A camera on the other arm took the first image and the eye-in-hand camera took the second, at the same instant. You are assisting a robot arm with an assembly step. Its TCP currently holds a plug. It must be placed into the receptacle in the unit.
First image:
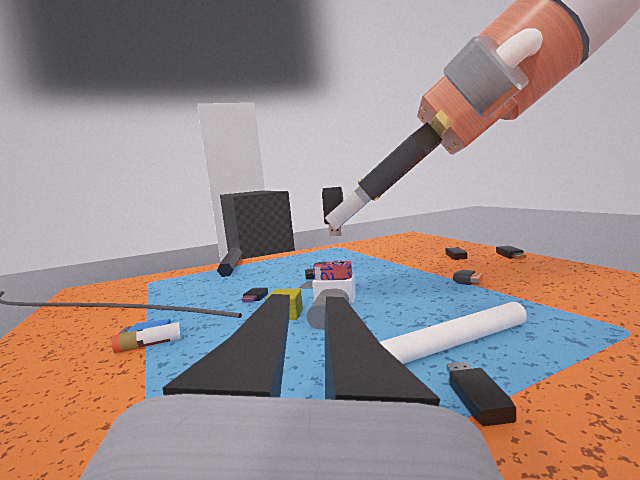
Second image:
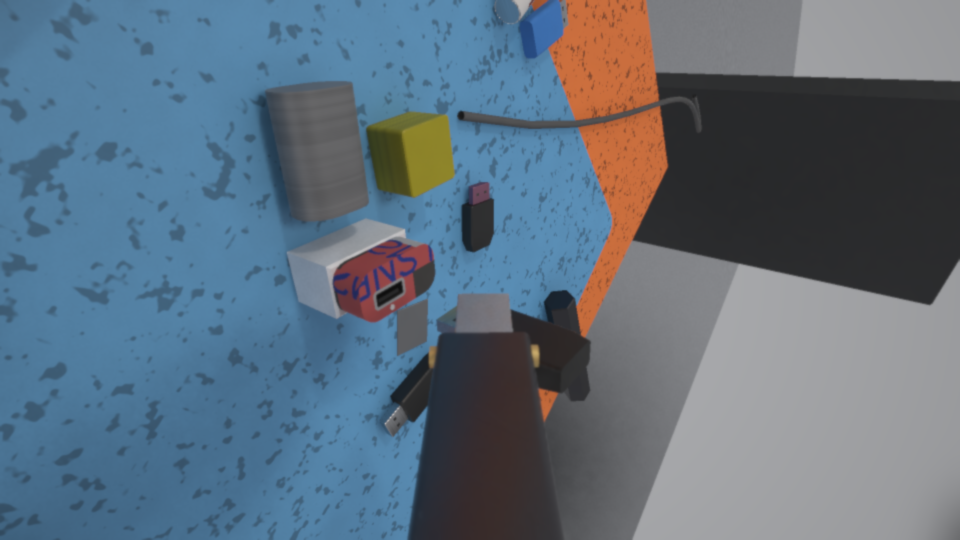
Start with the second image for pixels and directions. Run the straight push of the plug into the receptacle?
Yes. It's lined up and straight, so push it straight in.
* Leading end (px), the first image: x=335, y=235
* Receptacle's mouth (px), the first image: x=338, y=262
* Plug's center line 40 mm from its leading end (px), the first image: x=332, y=193
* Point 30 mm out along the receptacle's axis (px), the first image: x=335, y=232
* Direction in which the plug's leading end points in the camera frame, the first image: [0.09, 0.98, 0.19]
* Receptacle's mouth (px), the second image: x=389, y=293
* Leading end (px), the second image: x=448, y=316
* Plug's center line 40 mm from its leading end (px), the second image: x=557, y=359
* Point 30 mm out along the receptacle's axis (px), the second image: x=455, y=318
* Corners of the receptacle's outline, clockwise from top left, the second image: x=375, y=294, x=401, y=279, x=403, y=292, x=377, y=308
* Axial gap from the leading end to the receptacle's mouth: 27.0 mm
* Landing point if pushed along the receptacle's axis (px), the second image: x=390, y=294
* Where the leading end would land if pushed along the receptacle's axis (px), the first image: x=338, y=262
